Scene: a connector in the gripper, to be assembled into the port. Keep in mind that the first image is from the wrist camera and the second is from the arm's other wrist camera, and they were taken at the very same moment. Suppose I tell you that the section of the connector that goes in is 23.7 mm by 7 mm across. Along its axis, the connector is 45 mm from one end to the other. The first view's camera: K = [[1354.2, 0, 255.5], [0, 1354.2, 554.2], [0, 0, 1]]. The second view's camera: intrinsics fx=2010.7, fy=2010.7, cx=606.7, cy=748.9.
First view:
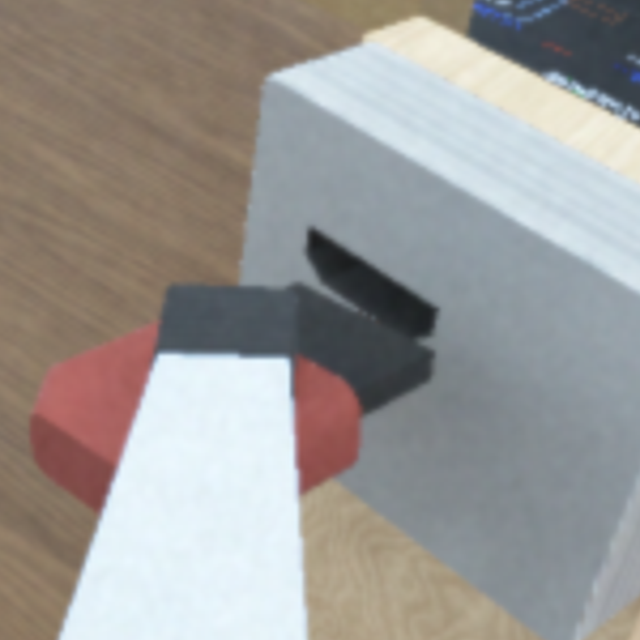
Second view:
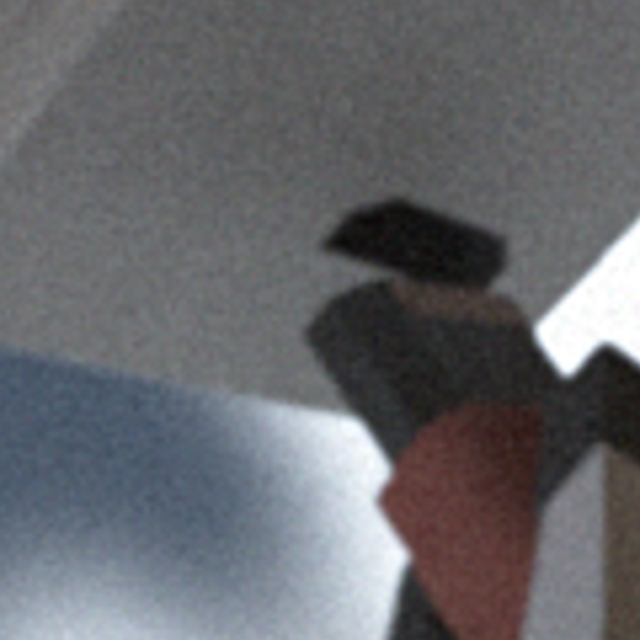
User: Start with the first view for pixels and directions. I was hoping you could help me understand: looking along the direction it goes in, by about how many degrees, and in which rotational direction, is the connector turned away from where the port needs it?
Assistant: 8° counterclockwise
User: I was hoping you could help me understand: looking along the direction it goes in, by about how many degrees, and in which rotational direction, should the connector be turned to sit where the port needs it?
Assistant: 8° clockwise
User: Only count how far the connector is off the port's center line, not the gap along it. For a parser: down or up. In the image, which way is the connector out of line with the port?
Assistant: down
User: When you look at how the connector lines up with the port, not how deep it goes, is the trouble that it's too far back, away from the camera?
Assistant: No
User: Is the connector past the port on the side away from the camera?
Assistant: No
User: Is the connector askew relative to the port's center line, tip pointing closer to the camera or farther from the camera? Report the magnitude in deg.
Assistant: 0°
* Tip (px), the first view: (363, 338)
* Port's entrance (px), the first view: (367, 288)
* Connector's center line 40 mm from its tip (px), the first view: (120, 458)
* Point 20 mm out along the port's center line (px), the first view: (260, 338)
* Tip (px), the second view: (423, 314)
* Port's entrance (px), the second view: (428, 247)
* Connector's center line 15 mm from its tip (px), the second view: (514, 448)
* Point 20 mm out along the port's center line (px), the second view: (544, 415)
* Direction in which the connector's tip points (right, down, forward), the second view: [-0.52, -0.80, 0.30]
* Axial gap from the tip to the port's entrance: 10 mm
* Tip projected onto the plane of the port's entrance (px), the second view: (367, 232)
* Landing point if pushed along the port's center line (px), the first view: (412, 314)
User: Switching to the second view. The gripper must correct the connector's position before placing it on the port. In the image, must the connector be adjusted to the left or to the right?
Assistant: To the right
